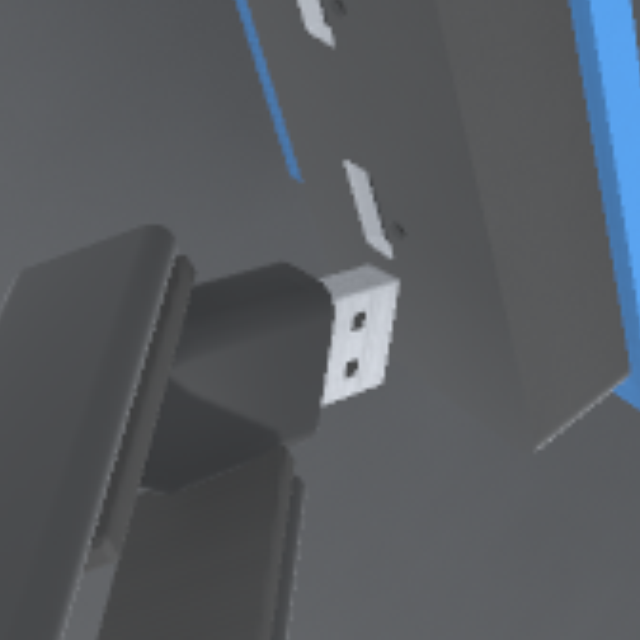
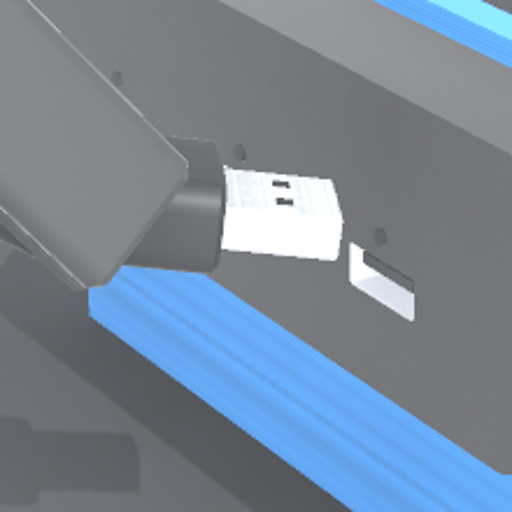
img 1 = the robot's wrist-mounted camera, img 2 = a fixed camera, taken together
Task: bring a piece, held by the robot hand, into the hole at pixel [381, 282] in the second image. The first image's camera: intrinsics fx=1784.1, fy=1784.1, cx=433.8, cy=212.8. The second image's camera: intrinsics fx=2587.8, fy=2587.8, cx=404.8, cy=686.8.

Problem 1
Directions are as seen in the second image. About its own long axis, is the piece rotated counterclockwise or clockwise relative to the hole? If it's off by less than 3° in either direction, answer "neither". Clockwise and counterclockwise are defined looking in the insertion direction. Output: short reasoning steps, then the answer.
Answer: Across its tip, its midline runs from (332, 240) to (338, 198)
Matched to the hole, that would run from (332, 240) to (338, 198)
So it's rolled about 0°
=> neither
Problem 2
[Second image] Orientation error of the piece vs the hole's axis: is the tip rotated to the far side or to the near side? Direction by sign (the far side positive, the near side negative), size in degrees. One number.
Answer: -22
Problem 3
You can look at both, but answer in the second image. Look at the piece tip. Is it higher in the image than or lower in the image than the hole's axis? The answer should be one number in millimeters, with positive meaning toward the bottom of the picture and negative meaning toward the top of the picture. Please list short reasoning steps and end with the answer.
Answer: Tip at (335, 219), hole at (381, 282)
Gap along the axis ≈ 8.5 mm
Pushed straight in, it lands at (403, 202)
Its miss has a component of 71.3 px toward the top of the picture
Scale that way ≈ 9.61 px/mm
Offset = 71.3 / 9.61 = 7.4 mm
=> -7.4
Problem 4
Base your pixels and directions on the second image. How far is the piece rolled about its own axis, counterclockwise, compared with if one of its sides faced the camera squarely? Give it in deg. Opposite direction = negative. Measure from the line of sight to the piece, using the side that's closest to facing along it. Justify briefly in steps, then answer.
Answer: Across its tip, its midline runs from (332, 240) to (338, 198)
Square to the camera, that would run from (333, 242) to (337, 197)
So it's rolled about 19° clockwise
=> -19
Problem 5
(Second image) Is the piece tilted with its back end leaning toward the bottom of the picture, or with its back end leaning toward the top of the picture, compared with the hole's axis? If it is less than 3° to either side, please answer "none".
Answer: up
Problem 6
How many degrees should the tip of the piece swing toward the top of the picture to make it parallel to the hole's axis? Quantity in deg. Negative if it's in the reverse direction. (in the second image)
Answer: +20
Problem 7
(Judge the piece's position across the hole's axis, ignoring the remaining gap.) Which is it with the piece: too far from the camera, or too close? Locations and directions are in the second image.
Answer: Too close to the camera, 8.4 mm.
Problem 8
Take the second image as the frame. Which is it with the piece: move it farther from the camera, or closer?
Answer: Move it farther from the camera, 8.4 mm.
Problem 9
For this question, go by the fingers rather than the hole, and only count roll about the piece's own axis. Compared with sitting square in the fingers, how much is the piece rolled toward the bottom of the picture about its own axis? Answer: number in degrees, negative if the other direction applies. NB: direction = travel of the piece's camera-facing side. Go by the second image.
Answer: +21
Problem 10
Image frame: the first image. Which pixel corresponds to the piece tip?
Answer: (376, 323)
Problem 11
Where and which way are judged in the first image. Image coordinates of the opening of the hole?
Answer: (368, 209)
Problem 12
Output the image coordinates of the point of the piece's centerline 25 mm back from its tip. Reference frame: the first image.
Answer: (195, 383)
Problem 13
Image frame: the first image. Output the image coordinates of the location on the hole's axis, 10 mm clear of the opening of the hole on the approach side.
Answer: (296, 260)
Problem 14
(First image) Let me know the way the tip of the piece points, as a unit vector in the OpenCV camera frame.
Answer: [0.65, -0.18, 0.74]
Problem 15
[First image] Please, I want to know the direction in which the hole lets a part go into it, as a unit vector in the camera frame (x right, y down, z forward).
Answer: [0.75, -0.53, 0.40]
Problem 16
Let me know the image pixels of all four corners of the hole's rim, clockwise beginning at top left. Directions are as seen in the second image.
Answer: (350, 241), (414, 281), (413, 322), (350, 282)
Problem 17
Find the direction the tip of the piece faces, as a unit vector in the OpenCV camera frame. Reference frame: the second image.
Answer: [0.98, 0.07, 0.17]
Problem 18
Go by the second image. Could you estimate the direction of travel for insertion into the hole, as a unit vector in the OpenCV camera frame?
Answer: [0.83, -0.30, 0.48]
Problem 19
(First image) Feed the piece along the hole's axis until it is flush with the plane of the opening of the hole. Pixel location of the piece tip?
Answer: (438, 279)
